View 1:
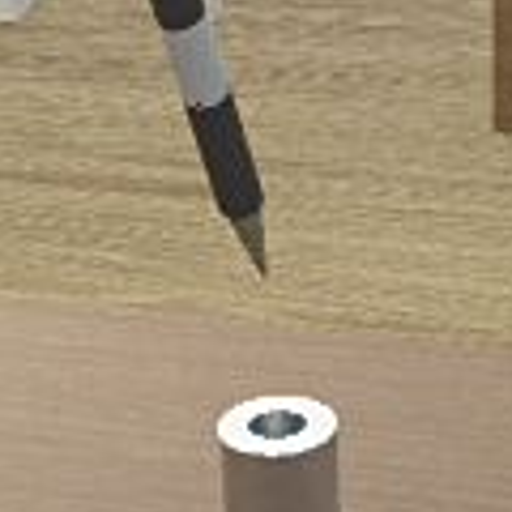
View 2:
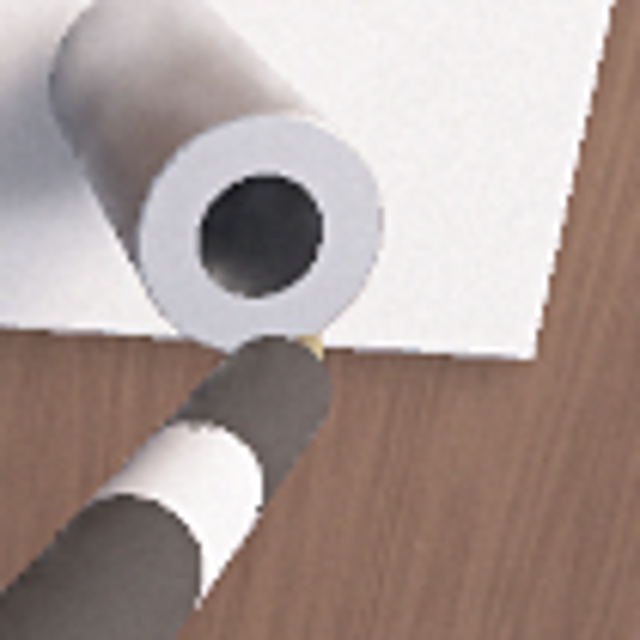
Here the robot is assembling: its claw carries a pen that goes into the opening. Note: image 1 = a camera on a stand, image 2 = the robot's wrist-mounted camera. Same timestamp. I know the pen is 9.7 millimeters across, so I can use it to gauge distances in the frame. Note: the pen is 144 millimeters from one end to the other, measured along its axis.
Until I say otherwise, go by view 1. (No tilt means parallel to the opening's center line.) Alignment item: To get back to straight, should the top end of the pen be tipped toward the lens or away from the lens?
The top end should be tipped 21° away from the lens.
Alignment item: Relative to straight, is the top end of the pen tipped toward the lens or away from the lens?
The top end is tipped 21° toward the lens.
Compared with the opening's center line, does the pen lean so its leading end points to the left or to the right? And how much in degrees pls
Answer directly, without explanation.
right, 10°
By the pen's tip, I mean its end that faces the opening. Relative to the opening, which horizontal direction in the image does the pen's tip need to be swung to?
Left
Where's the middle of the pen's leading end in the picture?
(265, 277)
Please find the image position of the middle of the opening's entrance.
(277, 424)
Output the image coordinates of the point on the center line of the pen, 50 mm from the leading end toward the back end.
(208, 99)
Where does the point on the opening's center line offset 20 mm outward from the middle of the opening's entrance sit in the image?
(272, 341)
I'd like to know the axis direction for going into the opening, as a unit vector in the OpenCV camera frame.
[0.08, 0.79, 0.60]
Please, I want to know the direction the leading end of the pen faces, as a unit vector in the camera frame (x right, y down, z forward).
[0.26, 0.51, 0.82]
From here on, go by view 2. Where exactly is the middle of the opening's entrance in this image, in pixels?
(260, 236)
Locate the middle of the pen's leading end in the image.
(318, 337)
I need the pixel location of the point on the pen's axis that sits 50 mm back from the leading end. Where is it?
(201, 479)
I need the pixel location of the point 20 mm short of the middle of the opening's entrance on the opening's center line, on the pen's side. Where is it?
(301, 291)
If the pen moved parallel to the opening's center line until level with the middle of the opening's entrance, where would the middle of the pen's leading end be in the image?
(242, 233)
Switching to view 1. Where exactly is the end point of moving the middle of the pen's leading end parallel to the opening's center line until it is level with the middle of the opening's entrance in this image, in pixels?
(273, 428)
